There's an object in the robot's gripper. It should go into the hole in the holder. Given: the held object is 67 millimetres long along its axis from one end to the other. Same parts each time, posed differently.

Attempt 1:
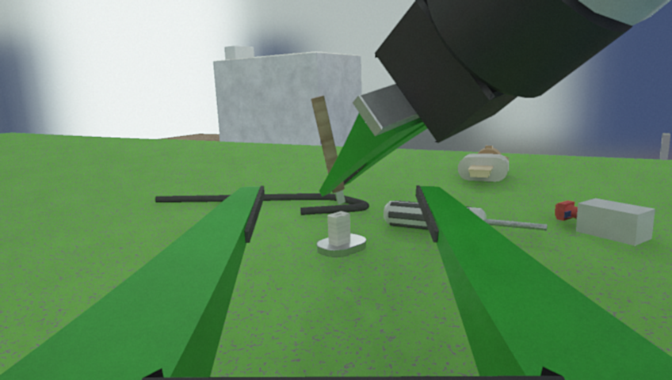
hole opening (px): [338, 214]
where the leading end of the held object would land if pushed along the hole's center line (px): [341, 214]
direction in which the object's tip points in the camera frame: [0.21, 0.93, 0.28]
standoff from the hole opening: 7.7 mm

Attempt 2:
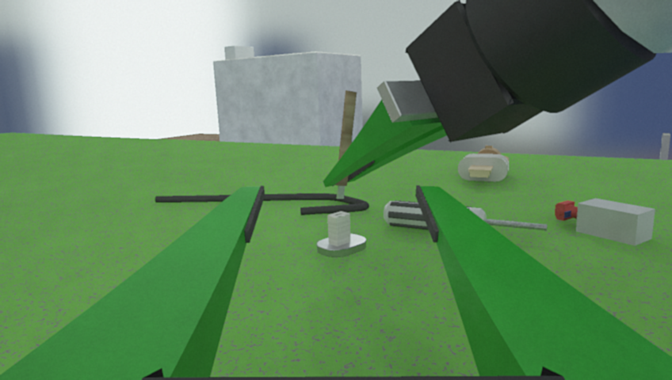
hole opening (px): [338, 214]
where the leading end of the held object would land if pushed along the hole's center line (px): [340, 213]
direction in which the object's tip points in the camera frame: [-0.10, 0.99, 0.11]
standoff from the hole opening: 9.9 mm

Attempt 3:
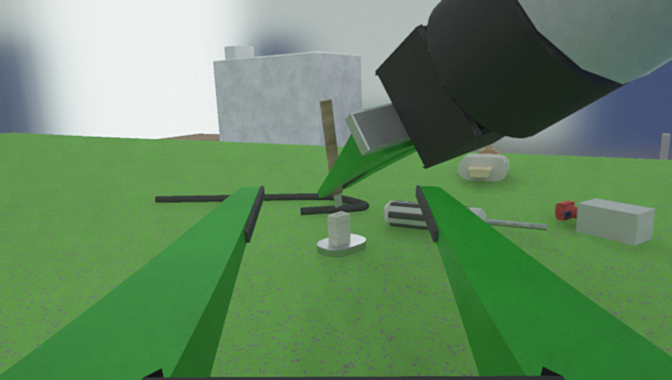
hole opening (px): [338, 214]
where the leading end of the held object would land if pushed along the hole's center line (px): [339, 213]
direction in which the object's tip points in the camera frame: [0.12, 0.94, 0.31]
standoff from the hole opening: 4.9 mm

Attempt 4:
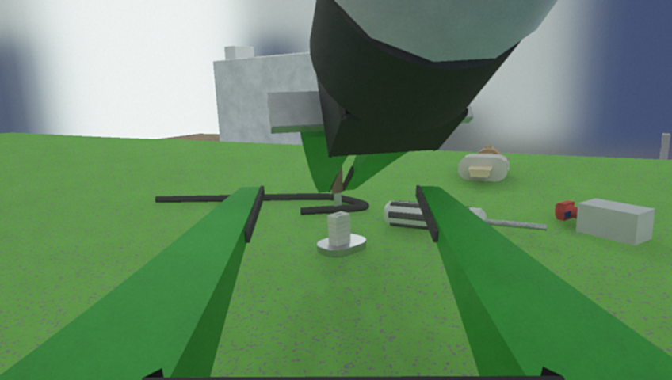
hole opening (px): [338, 214]
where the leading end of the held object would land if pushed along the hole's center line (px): [338, 214]
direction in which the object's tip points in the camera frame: [0.04, 0.98, 0.22]
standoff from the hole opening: 5.8 mm

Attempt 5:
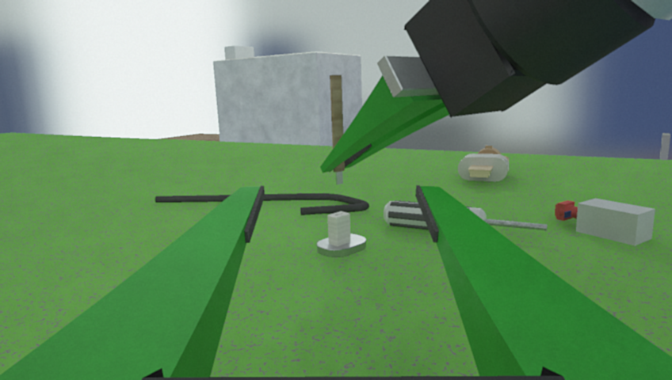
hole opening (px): [338, 214]
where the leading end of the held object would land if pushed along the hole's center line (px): [340, 212]
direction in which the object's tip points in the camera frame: [0.04, 0.98, 0.21]
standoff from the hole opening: 18.9 mm
